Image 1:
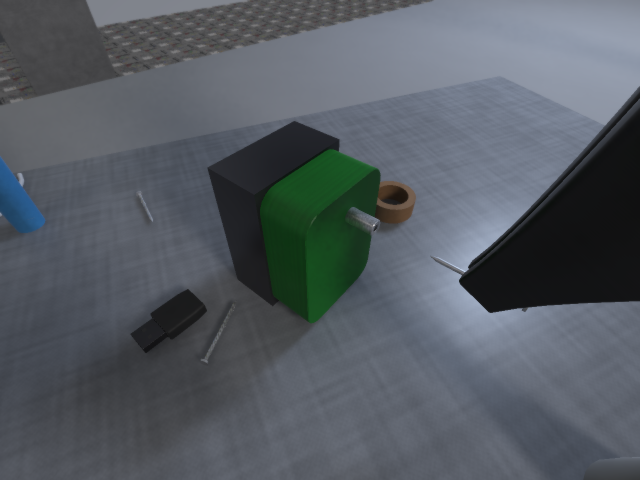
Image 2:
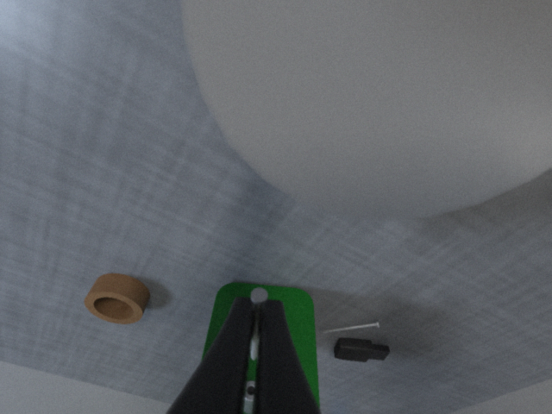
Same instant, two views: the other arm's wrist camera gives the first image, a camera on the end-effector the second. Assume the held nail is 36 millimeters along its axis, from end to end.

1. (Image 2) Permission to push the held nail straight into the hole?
Yes. It's lined up and straight, so slide it straight in.
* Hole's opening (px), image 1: (376, 228)
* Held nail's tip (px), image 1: (430, 255)
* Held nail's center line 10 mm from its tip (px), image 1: (455, 268)
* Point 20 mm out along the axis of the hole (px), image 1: (419, 251)
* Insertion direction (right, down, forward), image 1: [-0.77, -0.46, 0.44]
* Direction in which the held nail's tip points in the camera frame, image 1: [-0.77, -0.46, 0.44]
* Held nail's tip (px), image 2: (253, 360)
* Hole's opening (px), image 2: (251, 390)
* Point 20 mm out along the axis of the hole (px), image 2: (253, 366)
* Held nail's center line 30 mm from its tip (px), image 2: (258, 307)
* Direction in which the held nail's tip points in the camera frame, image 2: [-0.09, 0.78, 0.62]
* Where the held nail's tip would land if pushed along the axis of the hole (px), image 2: (250, 390)
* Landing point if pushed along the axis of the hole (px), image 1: (376, 227)
